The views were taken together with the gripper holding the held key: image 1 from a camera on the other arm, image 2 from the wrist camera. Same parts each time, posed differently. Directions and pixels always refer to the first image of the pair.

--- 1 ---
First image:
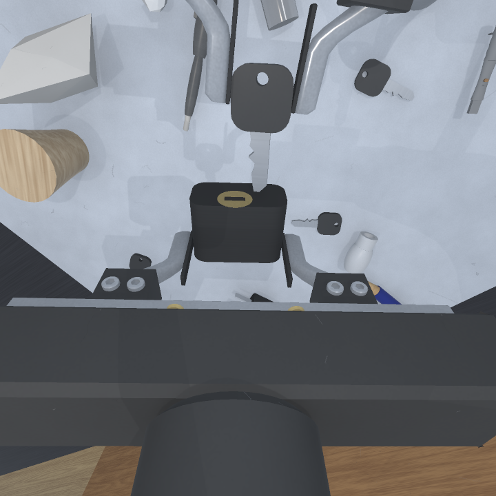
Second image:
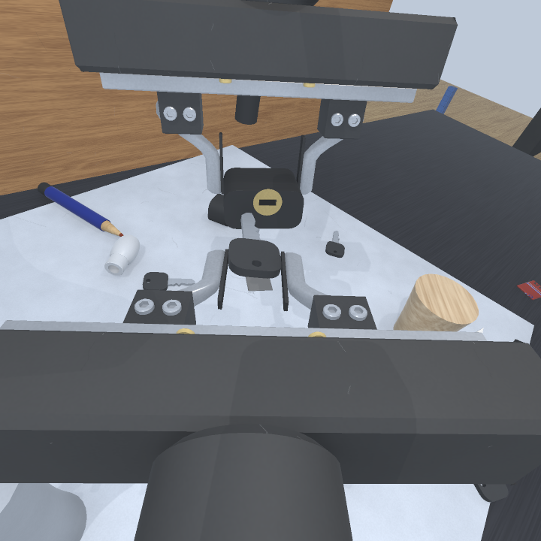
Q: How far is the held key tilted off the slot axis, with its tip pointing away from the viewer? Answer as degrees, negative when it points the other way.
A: -1
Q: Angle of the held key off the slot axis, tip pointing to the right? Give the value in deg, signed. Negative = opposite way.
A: 1
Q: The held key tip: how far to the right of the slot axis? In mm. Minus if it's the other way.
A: 8.6
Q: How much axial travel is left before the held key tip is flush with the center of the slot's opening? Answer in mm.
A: 0.9 mm

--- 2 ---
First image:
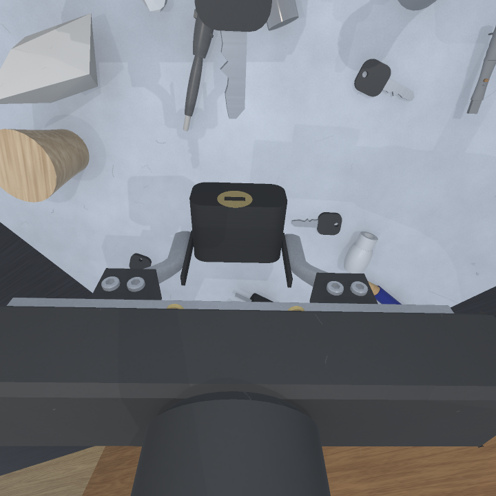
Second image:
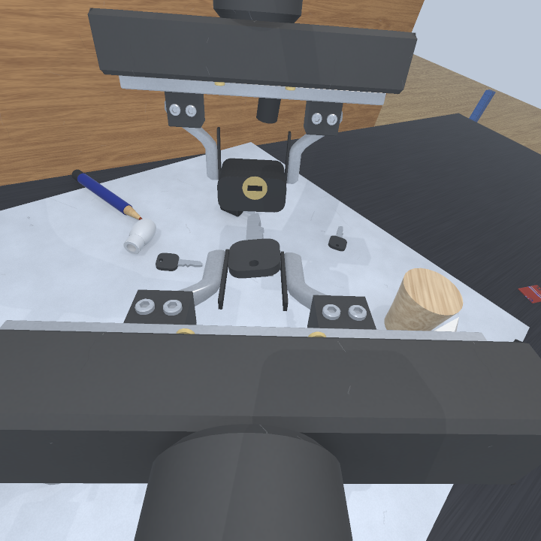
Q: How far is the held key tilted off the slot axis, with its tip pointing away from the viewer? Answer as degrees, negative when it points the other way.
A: 0
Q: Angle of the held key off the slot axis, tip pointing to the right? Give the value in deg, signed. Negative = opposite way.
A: 0
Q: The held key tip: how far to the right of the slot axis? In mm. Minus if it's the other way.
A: -1.2
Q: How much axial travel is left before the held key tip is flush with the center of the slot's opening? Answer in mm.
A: 29.8 mm

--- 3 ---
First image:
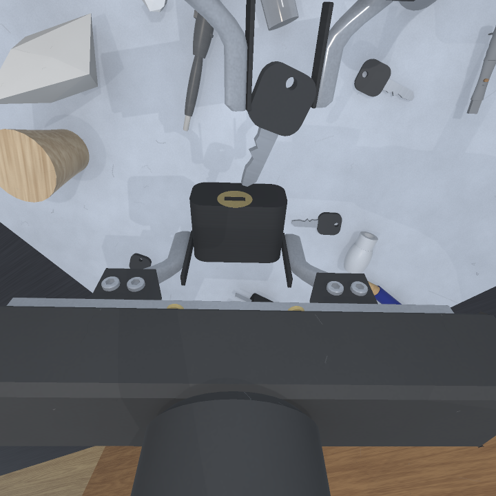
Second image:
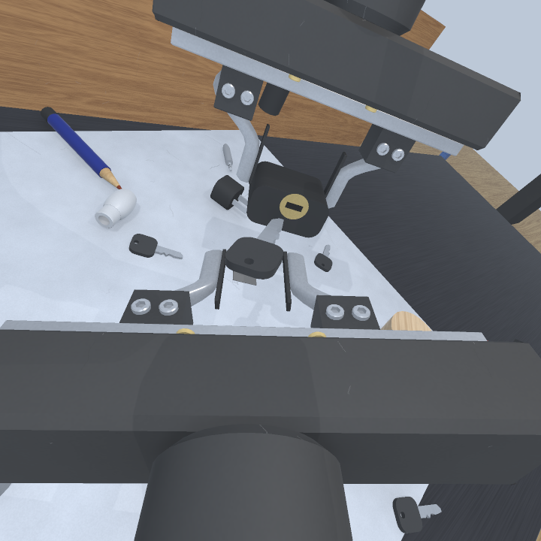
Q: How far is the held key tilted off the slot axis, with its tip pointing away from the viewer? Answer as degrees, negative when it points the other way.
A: -1
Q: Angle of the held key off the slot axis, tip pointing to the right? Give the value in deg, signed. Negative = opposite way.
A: -21
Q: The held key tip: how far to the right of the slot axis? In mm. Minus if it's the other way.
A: 3.6
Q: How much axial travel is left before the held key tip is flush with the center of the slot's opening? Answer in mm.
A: 2.4 mm

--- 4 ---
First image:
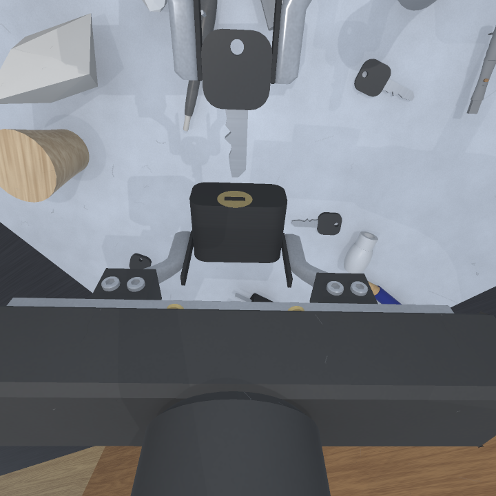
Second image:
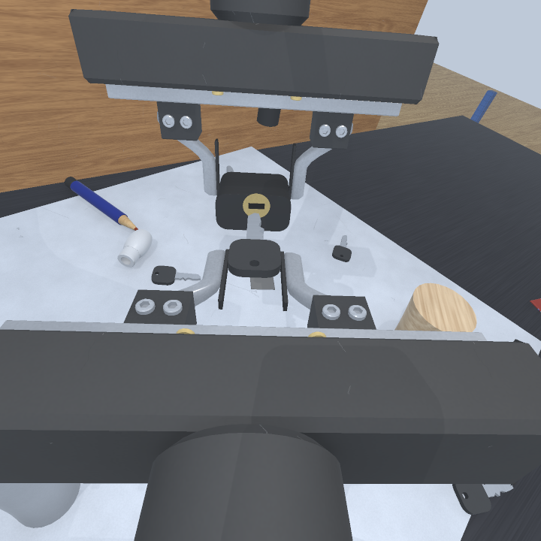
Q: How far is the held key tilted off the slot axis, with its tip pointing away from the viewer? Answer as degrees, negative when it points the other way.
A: 0
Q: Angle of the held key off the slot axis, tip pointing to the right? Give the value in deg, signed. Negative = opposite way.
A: 0
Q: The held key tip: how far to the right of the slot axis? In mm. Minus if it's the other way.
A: 0.0
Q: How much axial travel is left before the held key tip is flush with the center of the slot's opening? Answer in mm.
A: 9.5 mm
